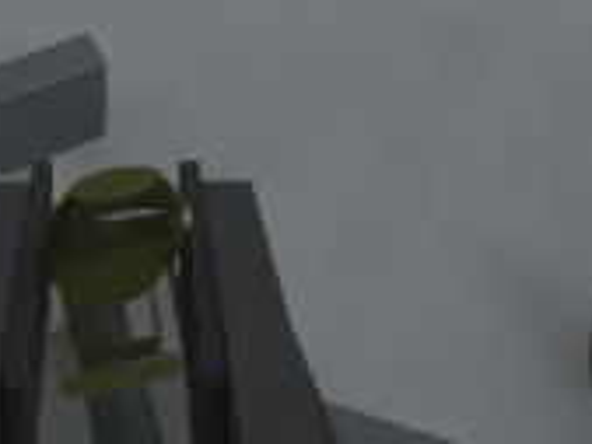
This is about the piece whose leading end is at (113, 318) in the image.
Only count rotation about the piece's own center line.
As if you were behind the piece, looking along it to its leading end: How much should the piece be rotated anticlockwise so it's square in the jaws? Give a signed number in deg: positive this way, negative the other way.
-10.0
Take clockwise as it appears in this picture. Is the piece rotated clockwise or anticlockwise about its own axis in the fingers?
anticlockwise
